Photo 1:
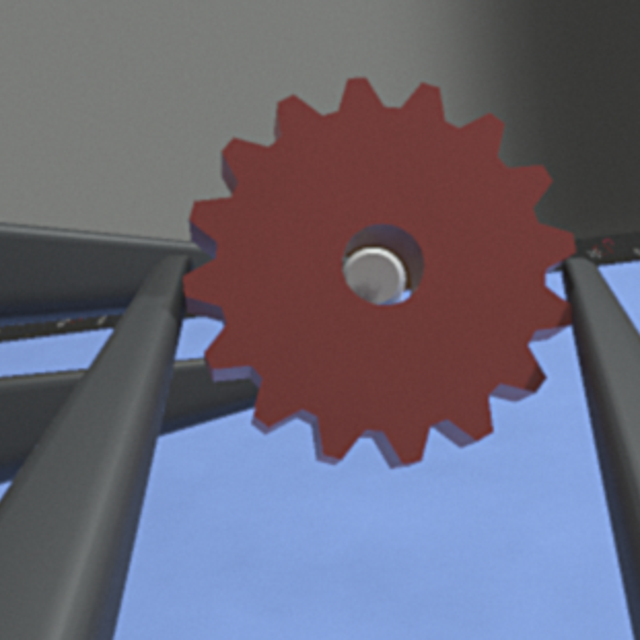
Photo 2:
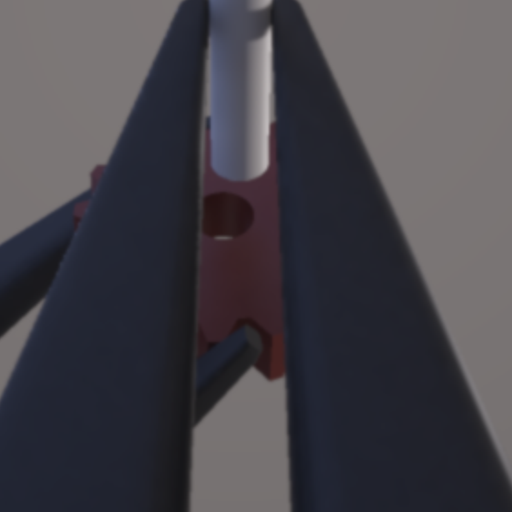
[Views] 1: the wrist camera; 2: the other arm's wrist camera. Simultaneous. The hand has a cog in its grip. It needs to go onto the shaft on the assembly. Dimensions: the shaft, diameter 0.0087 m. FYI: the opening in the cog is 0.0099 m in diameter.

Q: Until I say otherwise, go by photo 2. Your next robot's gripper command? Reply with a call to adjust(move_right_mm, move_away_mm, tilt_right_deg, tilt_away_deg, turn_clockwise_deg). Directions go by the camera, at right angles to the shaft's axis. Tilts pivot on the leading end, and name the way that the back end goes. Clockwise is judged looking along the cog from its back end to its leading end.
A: adjust(2.5, 0.3, 1, -7, 0)
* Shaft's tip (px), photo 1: [373, 278]
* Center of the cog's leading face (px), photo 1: [372, 282]
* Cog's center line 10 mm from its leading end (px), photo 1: [382, 265]
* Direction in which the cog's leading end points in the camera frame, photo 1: [-0.12, 0.22, 0.97]
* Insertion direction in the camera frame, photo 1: [0.00, 0.22, 0.98]
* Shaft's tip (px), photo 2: [239, 166]
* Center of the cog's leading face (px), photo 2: [223, 215]
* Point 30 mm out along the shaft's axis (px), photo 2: [238, 308]
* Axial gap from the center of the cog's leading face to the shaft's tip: 9.5 mm
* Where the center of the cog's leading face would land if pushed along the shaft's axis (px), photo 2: [223, 167]
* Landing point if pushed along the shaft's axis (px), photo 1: [373, 296]
